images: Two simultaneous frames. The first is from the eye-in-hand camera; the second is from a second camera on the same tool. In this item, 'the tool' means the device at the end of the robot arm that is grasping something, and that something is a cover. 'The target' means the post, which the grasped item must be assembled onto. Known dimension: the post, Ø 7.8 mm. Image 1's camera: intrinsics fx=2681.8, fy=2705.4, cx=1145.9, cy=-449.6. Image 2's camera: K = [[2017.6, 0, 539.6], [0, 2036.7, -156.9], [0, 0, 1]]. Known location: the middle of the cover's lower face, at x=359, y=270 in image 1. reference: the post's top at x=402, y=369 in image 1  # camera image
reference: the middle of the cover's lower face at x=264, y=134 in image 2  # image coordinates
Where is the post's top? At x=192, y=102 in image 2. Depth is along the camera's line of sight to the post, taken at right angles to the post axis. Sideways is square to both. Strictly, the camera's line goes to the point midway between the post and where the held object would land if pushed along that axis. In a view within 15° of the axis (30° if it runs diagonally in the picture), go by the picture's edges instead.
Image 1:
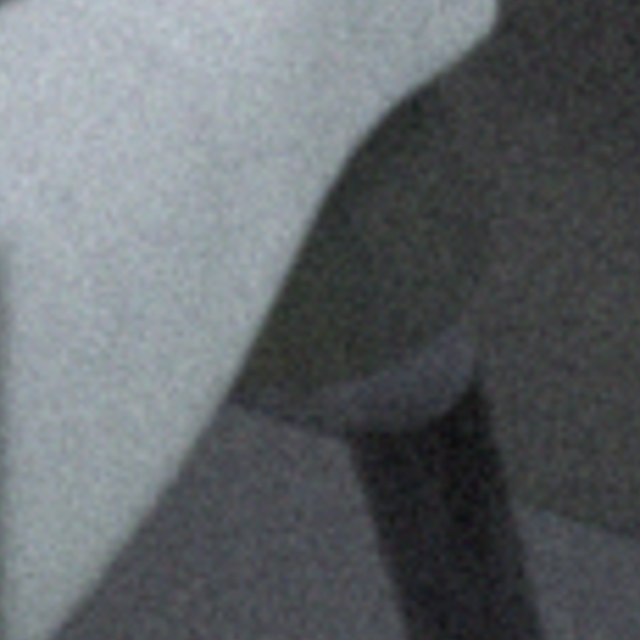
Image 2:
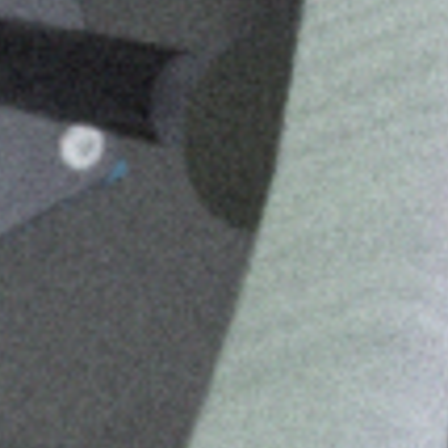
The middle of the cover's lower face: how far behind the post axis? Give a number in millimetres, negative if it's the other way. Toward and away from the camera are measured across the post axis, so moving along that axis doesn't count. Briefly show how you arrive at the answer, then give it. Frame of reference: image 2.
Image 2: leading end at x=264, y=134, post at x=192, y=102
Image 1: leading end at x=359, y=270, post at x=402, y=369
Let g be the gap along the axis, d the offset away from image 2's camera, and s the offset downward in image 2
s ≈ 1.1 mm
In image 2 it looks 5.7 mm out along the axis: 0.61 g + 0.79 d = 5.7
In image 1 it looks -0.7 mm across the axis (right is positive): 0.98 d + 0.19 s = -0.7
Solving: g = 10.5 mm, d = -0.9 mm
So: -0.9

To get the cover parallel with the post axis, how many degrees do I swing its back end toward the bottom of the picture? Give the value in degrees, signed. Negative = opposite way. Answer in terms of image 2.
4

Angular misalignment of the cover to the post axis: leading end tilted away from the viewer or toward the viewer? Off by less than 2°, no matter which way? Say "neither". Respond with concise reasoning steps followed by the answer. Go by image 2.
If it were straight, the cover would be seen about 40° from end-on
It's seen about 34° from end-on
Its back end leans 40 - 34 = 6° toward the viewer, so its leading end points away from the viewer
So: away
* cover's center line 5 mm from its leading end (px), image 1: x=329, y=209
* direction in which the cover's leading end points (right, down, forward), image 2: [-0.66, 0.06, 0.75]
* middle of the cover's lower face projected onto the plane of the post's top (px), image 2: x=178, y=114
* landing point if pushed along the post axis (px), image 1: x=394, y=393

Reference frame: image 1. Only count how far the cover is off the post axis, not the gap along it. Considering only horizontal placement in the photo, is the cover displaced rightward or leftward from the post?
It's displaced leftward.

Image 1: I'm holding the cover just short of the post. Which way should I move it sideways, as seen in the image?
Right.
